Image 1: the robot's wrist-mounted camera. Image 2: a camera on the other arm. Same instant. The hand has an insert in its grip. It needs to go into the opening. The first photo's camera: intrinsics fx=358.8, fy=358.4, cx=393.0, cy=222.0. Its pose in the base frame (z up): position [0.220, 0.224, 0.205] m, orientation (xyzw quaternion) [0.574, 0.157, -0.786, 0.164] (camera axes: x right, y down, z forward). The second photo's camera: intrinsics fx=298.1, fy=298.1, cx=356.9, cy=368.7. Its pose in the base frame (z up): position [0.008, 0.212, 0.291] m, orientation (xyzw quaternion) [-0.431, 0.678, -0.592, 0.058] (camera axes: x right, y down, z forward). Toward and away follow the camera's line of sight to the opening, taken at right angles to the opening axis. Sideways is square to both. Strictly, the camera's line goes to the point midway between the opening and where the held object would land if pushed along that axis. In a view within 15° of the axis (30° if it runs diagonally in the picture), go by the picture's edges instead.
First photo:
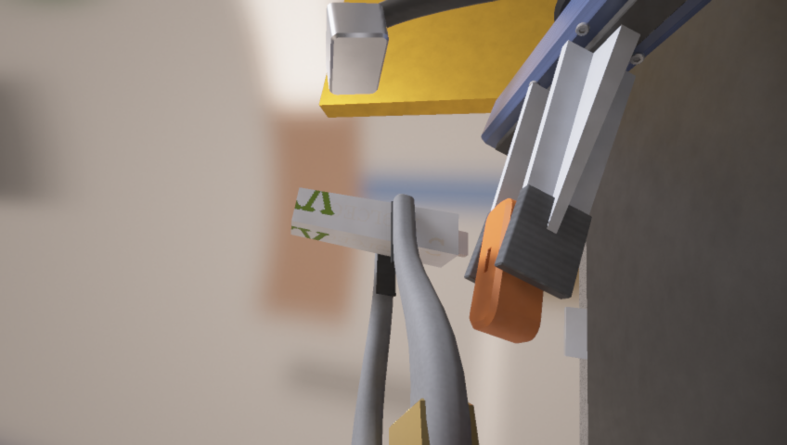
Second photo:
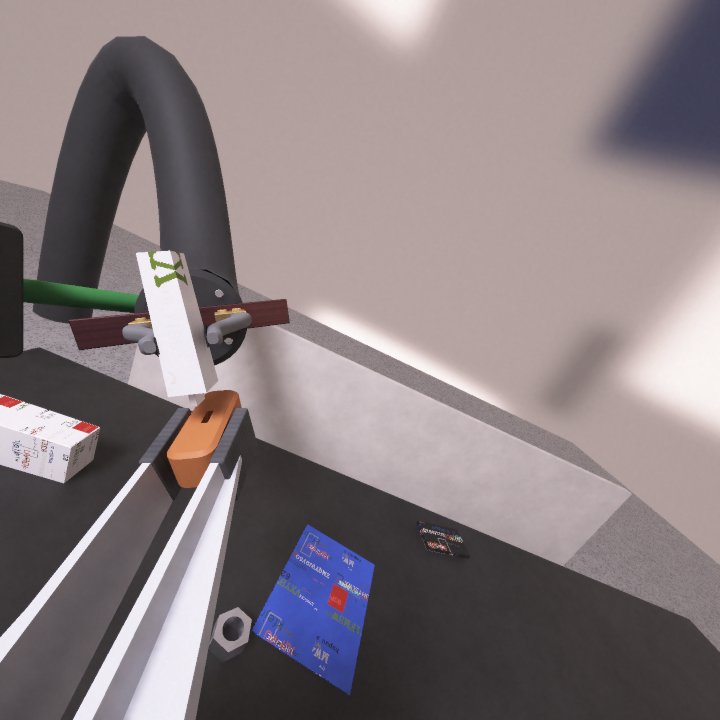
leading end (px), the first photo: (466, 244)
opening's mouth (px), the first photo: (487, 259)
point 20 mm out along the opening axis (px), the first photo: (432, 240)
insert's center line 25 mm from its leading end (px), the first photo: (395, 231)
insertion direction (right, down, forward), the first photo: [0.93, 0.34, 0.09]
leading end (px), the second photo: (198, 402)
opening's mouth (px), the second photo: (207, 416)
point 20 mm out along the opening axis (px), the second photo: (194, 375)
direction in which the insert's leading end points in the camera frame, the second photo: [0.07, 0.95, 0.29]
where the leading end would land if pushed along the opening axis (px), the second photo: (203, 419)
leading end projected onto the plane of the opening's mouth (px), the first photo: (489, 253)
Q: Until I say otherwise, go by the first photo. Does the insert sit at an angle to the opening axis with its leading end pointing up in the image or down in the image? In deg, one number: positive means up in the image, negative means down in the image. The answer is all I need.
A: 9
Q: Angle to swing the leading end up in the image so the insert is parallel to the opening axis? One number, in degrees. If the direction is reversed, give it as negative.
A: -9
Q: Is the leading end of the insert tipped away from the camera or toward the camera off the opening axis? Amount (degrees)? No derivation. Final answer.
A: 7° away
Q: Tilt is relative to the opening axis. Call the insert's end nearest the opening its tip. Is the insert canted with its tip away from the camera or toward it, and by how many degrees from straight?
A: Tip away from the camera, 7°
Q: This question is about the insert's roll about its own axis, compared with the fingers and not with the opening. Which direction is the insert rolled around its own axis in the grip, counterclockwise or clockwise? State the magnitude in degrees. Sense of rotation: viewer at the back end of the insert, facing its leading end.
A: 18° clockwise
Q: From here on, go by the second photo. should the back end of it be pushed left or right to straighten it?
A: left
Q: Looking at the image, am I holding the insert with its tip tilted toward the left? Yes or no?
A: Yes
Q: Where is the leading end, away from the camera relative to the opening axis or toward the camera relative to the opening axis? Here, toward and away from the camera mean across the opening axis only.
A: toward
